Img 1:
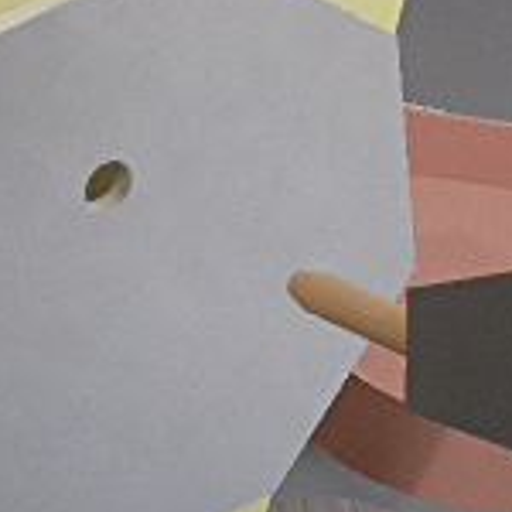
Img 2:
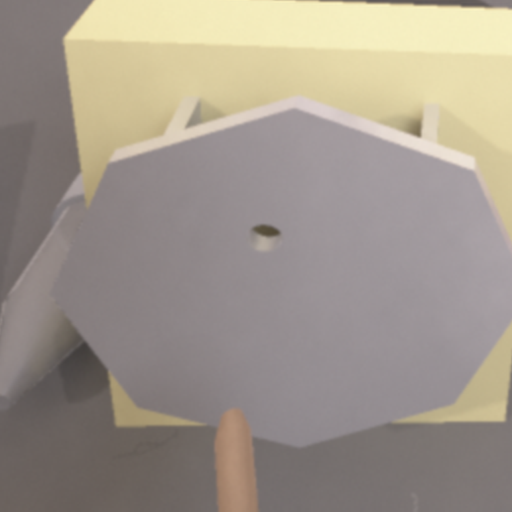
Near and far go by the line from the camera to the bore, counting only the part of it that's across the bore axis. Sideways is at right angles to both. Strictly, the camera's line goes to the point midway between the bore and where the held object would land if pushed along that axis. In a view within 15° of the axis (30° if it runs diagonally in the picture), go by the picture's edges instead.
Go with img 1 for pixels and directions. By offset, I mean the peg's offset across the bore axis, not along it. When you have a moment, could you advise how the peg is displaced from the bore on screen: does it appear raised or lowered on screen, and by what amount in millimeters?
Raised, 4.1 mm
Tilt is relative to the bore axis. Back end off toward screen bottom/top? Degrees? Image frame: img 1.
Toward screen top, 11°
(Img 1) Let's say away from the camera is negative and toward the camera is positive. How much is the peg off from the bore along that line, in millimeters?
-1.9 mm
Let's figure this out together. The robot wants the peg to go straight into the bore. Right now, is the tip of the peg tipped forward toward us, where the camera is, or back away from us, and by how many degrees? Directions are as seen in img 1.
Forward toward us, 18 degrees.
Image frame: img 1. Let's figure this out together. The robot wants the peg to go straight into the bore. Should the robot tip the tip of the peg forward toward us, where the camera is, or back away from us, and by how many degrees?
Back away from us, 18 degrees.
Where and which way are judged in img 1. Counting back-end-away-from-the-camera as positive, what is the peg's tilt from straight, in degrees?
18 degrees
